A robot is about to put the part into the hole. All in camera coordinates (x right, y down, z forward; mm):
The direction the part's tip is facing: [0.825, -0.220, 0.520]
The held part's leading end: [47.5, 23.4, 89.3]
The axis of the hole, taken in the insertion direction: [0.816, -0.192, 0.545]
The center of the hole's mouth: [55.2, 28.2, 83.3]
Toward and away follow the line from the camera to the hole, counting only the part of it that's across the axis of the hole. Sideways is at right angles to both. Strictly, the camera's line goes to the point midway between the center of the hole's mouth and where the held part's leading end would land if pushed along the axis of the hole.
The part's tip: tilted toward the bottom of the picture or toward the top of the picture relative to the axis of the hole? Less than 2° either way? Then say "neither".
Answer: neither

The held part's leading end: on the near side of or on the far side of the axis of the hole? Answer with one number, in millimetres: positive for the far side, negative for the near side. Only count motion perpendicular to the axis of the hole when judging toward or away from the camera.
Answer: 2.8

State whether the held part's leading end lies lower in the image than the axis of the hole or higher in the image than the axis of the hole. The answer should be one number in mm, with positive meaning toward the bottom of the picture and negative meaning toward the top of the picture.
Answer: -10.3

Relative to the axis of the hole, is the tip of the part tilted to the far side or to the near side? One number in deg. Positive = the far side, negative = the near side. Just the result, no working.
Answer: -2
